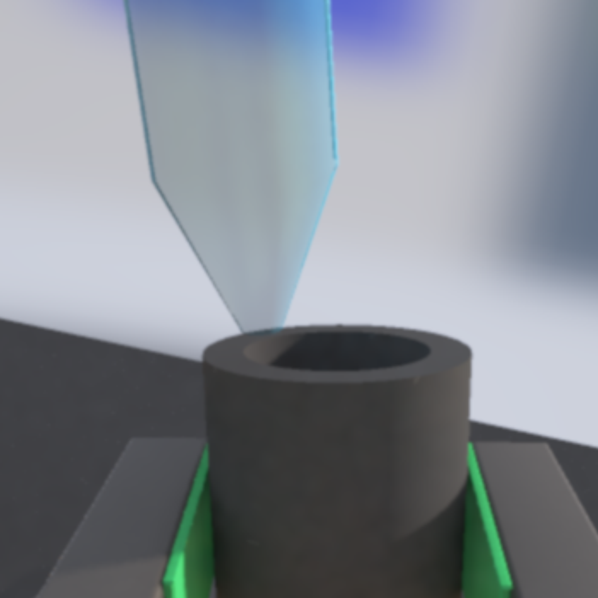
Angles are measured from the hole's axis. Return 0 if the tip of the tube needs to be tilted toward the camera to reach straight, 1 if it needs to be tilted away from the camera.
0
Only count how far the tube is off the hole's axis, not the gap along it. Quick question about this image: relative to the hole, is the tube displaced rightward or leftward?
It's displaced leftward.
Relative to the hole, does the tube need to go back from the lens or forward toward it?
Back from the lens, 3.6 mm.
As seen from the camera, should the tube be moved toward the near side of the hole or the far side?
far
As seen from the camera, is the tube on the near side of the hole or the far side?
near
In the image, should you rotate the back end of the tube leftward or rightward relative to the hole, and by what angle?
Rightward, 3.4°
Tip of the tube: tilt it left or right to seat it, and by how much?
Left by 3.4°
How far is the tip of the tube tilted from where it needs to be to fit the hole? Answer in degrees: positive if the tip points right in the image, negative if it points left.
+3.4°
